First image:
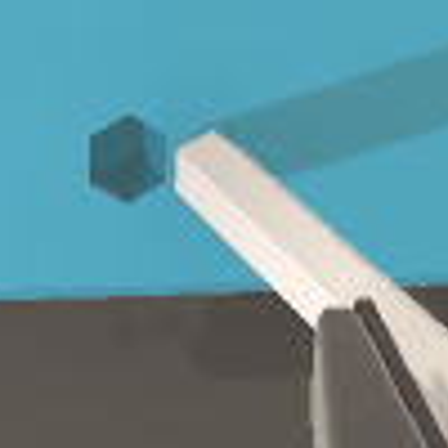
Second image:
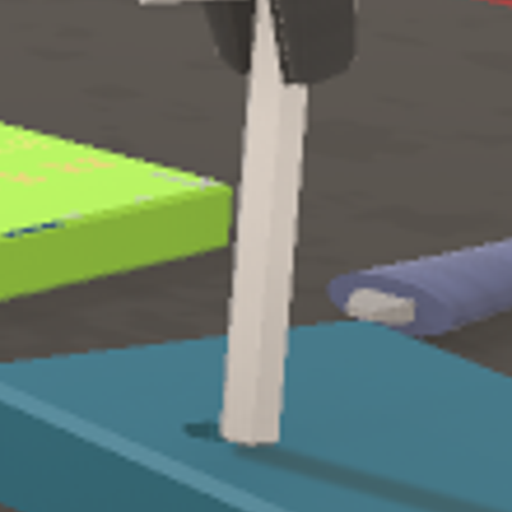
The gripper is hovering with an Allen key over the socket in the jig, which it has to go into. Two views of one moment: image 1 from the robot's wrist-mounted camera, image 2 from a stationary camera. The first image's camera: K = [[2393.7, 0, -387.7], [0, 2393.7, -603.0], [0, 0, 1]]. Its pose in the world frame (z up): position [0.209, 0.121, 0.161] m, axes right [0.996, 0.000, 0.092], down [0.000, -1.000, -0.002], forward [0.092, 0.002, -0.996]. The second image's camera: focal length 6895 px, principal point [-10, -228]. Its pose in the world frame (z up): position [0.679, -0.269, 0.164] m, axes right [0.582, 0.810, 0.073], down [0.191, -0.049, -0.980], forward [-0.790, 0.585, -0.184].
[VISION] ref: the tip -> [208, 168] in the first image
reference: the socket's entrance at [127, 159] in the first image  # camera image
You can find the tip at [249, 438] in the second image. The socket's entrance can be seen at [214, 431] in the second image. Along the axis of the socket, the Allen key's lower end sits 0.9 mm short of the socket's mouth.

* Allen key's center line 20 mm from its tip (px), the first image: [329, 282]
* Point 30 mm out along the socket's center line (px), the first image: [303, 340]
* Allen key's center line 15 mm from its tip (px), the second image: [263, 258]
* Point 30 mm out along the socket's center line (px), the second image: [244, 73]
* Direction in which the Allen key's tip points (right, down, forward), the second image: [-0.07, 0.98, 0.18]
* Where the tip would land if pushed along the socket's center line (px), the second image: [248, 448]
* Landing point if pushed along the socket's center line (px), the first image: [203, 164]
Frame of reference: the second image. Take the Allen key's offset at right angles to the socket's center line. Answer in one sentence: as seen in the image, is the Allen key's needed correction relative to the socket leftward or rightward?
Its needed correction is leftward.
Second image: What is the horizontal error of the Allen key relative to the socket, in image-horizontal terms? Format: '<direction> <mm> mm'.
right 2.8 mm
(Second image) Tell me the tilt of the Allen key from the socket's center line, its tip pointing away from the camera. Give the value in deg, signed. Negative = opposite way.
0.0
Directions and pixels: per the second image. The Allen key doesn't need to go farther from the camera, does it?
Yes, it does.
